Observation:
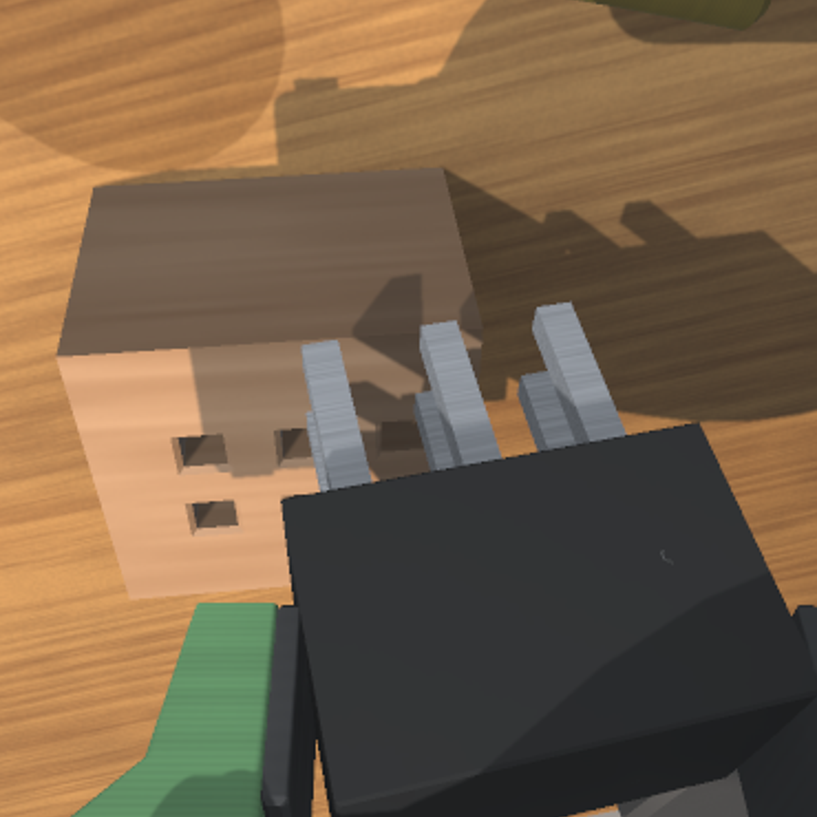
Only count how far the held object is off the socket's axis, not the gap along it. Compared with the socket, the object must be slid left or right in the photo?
Left
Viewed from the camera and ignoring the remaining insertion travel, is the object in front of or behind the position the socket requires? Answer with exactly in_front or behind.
in_front
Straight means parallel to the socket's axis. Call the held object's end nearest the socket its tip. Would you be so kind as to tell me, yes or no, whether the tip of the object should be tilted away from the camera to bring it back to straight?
Yes
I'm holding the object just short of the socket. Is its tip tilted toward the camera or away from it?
Toward the camera.
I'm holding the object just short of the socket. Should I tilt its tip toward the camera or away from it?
Away from the camera.
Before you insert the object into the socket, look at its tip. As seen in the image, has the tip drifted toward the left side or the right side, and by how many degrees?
The left side, 7 degrees
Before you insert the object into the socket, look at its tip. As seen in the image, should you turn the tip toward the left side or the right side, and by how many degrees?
The right side, 7 degrees
